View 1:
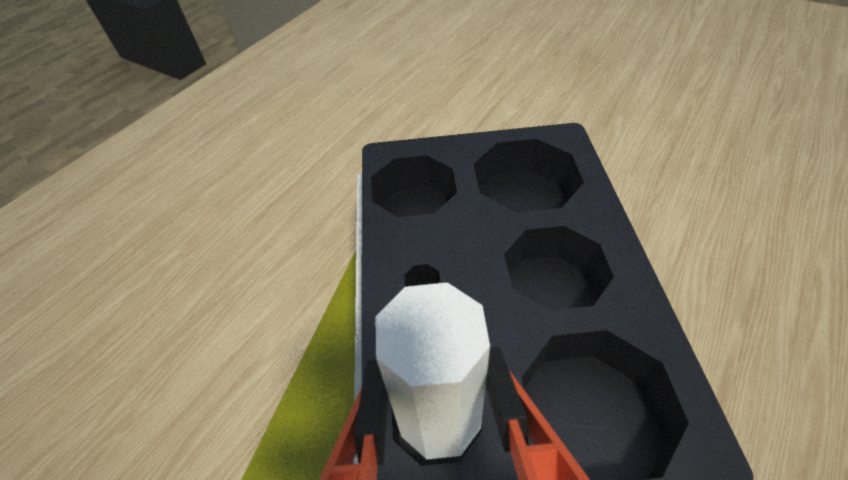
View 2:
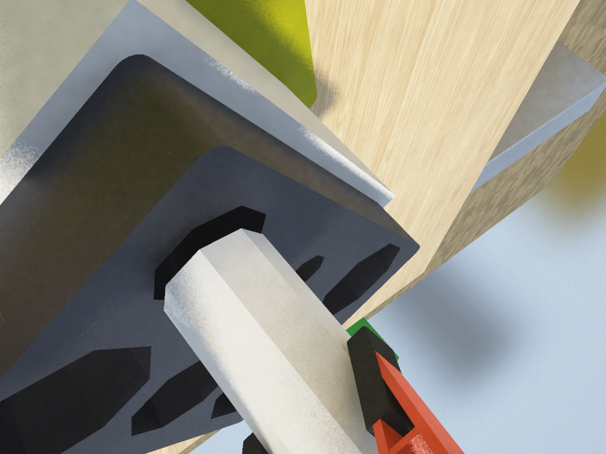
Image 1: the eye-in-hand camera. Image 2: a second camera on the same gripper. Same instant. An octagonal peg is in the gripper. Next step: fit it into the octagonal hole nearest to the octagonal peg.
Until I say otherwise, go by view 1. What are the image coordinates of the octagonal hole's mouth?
[435, 416]
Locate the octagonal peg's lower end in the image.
[439, 416]
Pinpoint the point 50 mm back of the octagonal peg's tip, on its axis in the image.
[434, 362]
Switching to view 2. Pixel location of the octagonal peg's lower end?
[214, 271]
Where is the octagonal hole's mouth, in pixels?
[211, 256]
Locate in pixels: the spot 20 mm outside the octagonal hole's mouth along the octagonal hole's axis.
[253, 309]
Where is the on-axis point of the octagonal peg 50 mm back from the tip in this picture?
[331, 418]
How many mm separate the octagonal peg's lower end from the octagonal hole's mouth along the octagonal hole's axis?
4.6 mm
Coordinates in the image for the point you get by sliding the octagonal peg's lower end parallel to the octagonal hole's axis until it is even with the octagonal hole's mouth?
[204, 259]
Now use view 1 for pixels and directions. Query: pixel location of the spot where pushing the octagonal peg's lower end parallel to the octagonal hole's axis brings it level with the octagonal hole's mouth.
[439, 419]
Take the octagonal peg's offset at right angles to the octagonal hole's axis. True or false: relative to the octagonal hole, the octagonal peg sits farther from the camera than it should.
False
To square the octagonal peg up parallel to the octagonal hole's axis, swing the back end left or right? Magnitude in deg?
0°
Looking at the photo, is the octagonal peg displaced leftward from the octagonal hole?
No
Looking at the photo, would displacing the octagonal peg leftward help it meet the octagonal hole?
Yes
